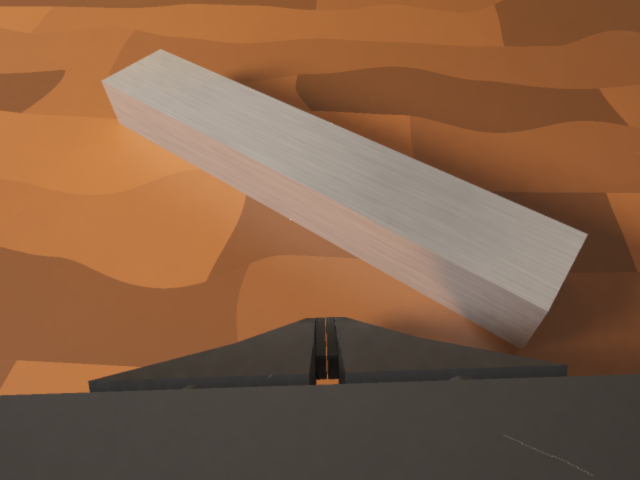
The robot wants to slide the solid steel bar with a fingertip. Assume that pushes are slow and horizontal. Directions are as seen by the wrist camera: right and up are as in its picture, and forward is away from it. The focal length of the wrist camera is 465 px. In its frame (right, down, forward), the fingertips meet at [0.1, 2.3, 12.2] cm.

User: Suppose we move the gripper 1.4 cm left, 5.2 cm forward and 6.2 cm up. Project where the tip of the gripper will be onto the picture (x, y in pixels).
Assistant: [287, 135]

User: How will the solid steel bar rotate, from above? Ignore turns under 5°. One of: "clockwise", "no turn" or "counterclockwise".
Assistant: no turn
